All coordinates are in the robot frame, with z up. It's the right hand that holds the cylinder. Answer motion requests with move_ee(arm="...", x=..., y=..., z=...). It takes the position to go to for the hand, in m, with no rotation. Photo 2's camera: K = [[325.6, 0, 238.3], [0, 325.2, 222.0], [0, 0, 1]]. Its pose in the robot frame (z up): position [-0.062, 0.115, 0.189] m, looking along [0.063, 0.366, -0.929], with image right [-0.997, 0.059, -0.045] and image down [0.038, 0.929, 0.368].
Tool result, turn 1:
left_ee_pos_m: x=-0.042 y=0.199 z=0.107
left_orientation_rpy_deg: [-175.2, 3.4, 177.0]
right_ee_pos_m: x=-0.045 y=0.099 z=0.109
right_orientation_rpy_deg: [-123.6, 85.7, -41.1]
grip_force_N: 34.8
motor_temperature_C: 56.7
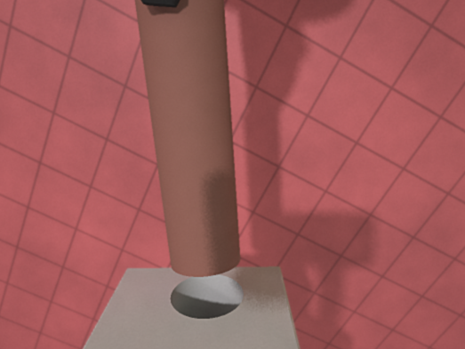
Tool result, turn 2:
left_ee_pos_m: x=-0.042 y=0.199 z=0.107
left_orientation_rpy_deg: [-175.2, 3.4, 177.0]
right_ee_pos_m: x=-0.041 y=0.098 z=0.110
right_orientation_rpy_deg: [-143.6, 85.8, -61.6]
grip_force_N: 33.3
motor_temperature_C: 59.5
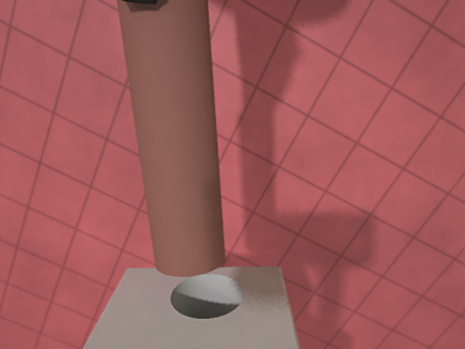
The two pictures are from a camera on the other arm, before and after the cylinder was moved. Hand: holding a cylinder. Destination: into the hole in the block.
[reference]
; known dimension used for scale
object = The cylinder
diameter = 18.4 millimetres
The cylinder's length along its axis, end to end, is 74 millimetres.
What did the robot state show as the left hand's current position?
x=-0.042 y=0.199 z=0.107
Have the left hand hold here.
move_ee(arm="left", x=-0.042, y=0.199, z=0.107)
